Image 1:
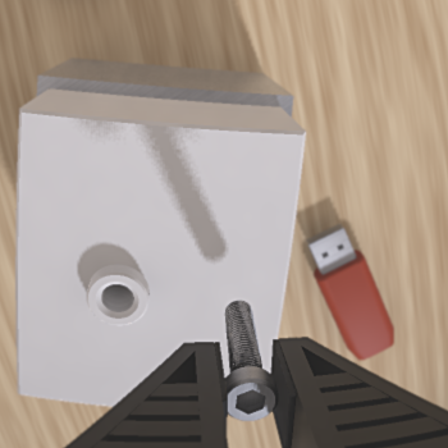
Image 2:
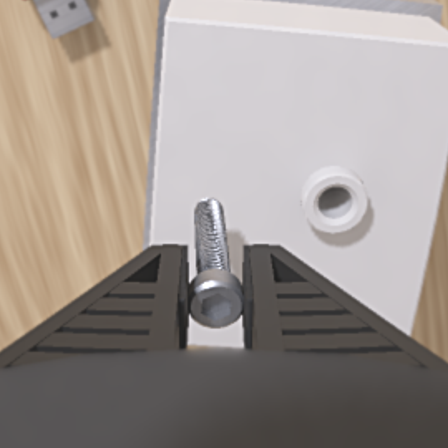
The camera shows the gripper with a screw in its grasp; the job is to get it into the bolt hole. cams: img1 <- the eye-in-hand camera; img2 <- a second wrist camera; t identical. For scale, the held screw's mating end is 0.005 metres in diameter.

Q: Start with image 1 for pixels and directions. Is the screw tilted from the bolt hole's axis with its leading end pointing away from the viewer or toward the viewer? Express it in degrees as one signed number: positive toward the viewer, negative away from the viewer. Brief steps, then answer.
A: If it were straight, the screw would be seen about 30° from end-on
It's seen about 27° from end-on
Its back end leans 30 - 27 = 3° toward the viewer, so its leading end points away from the viewer
Answer: -3
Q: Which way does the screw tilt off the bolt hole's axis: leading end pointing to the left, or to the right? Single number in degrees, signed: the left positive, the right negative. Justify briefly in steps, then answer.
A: Leading end at [238, 311]
20 mm back along its center line: [246, 369]
If it were straight, that would be at [251, 372]
The difference has a component of 5.7 px to the left
At about 6.73 px/mm, that's 5.7 / 6.73 = 0.8 mm
Its back end leans asin(0.8 / 20) = 2° that way, so its leading end points to the right
Answer: -2
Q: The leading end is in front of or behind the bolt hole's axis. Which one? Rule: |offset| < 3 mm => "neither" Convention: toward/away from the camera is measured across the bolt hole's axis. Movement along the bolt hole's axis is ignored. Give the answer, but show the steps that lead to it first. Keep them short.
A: Image 1: leading end at [238, 311], bolt hole at [117, 300]
Image 2: leading end at [208, 210], bolt hole at [336, 204]
Let g be the gap along the axis, d the offset away from image 1's camera, and s the offset to the right in image 1
s ≈ 21.8 mm
In image 1 it looks -1.5 mm out along the axis: 0.48 g + 0.86 d - 0.17 s = -1.5
In image 2 it looks -6.0 mm out along the axis: 0.43 g - 0.84 d - 0.31 s = -6.0
Solving: g = 3.2 mm, d = 0.8 mm
Answer: neither
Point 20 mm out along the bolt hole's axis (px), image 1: [106, 358]
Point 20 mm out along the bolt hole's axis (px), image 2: [354, 259]
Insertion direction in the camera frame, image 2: [0.00, -0.26, 0.96]
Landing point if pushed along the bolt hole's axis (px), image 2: [208, 202]
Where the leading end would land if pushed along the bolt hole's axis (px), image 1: [236, 302]
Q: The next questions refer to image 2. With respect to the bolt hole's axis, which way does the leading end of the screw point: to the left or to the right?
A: Left
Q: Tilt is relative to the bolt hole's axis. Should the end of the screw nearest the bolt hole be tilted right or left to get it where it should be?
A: right
